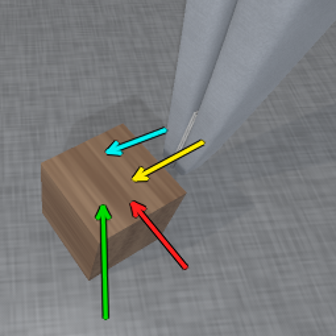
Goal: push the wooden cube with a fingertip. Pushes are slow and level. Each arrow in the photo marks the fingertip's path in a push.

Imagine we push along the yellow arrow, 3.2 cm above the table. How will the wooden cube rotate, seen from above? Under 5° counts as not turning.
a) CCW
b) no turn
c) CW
b
